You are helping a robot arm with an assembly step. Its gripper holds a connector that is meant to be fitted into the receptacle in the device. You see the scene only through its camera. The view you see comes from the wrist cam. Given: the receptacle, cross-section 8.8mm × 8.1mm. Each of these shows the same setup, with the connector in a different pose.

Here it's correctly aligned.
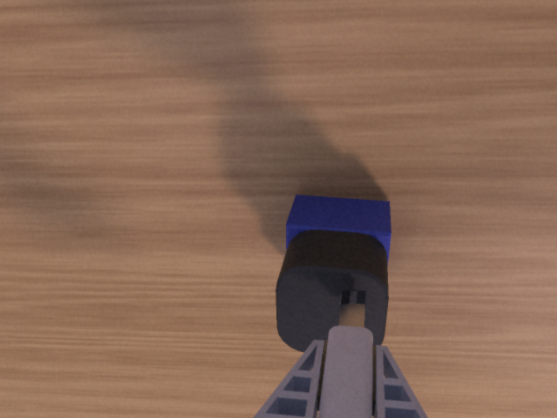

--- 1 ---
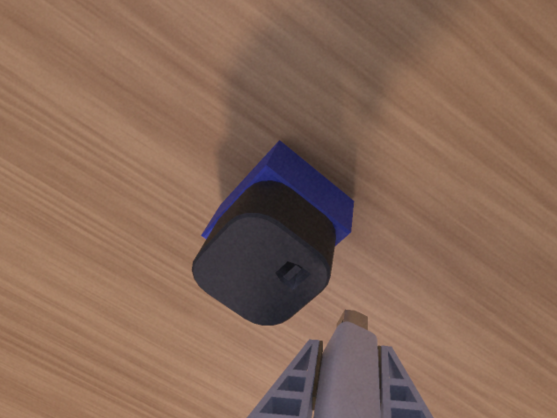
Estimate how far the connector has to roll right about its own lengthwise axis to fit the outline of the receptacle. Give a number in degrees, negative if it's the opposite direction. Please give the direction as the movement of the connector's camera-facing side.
16

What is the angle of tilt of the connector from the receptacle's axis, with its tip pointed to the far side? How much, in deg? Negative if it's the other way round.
12

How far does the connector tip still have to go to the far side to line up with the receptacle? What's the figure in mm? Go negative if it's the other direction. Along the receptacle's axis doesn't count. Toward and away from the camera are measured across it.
-12
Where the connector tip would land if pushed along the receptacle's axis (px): (351,314)

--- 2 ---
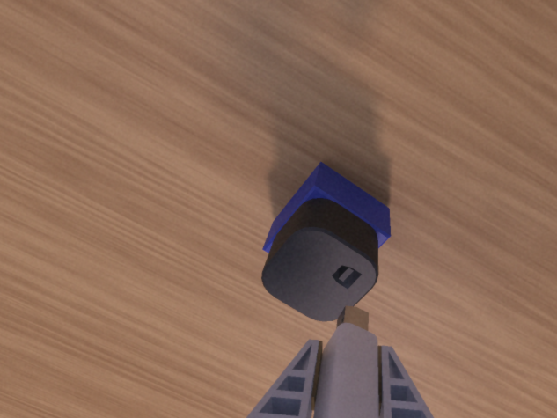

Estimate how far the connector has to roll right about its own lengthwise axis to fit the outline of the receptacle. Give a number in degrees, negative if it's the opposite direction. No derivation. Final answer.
10

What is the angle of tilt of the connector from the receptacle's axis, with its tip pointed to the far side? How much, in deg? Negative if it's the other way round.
6

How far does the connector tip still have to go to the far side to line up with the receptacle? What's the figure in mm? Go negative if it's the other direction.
4
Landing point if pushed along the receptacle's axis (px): (355,268)
